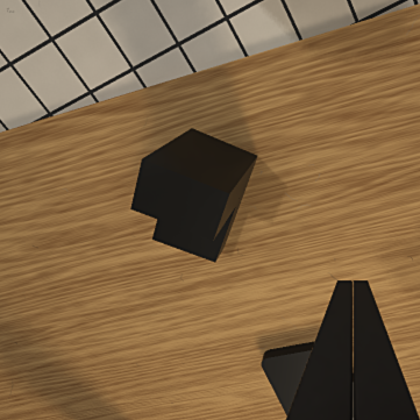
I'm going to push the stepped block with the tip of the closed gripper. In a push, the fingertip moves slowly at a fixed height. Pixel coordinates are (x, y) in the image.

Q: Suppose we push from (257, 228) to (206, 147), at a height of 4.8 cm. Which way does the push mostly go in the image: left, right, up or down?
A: up

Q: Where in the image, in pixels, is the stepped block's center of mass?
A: (200, 192)

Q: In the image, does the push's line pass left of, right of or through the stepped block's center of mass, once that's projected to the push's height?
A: Right of it

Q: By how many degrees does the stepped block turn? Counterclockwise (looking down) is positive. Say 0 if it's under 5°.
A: 27
